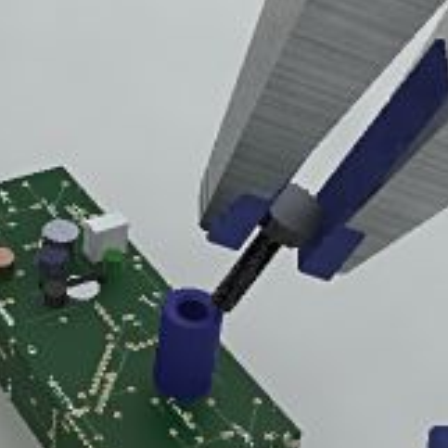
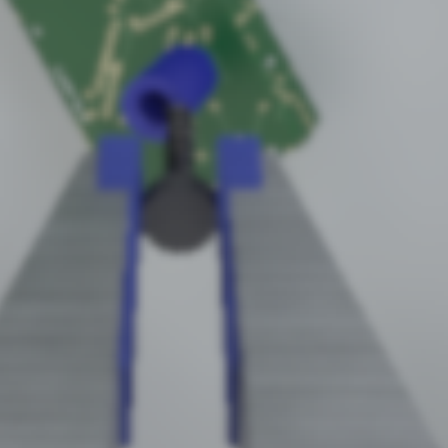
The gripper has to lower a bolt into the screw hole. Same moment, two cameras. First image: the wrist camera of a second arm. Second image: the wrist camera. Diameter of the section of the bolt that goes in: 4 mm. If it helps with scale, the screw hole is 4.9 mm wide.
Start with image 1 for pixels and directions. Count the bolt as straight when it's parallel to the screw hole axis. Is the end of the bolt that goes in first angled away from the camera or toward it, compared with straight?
away

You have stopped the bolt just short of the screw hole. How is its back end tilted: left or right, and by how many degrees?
Right, 19.1°

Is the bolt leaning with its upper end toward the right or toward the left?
Its upper end is leaning toward the right.

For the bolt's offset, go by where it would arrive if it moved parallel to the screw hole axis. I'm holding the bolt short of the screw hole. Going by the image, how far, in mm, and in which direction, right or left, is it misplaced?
4 mm, right

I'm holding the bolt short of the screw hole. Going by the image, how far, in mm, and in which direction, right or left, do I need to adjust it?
4 mm, left

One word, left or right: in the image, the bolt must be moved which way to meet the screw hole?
left
